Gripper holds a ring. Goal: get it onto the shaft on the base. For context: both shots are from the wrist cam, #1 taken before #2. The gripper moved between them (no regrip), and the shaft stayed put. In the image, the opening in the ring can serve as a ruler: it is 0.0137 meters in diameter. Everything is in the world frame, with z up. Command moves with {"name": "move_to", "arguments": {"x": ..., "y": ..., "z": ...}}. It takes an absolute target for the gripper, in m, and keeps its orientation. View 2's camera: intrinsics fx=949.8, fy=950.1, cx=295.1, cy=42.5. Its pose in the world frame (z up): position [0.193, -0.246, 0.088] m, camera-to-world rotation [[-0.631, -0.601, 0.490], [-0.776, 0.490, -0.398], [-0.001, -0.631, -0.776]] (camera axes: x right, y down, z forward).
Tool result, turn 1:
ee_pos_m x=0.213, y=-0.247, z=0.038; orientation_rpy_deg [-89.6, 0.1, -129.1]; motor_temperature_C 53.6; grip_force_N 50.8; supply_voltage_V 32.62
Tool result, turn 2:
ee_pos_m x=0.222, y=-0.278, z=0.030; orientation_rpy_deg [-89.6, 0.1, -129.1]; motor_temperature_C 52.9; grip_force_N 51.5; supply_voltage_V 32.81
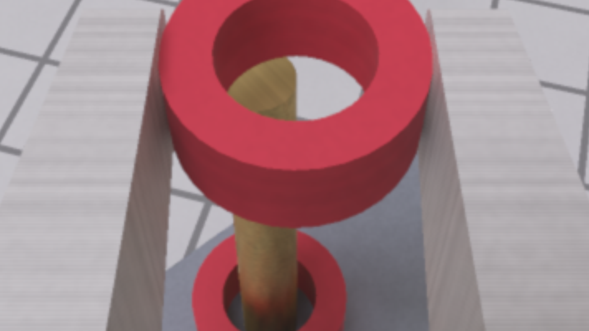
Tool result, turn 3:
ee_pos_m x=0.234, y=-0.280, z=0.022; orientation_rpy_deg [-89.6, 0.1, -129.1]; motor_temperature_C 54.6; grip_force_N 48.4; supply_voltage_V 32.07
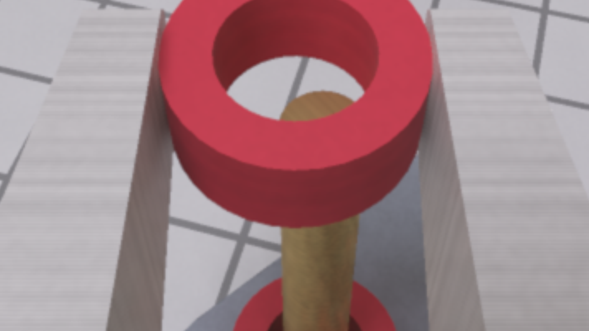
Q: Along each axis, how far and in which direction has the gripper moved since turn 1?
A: x=0.021, y=-0.033, z=-0.016
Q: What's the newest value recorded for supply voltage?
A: 32.07 V
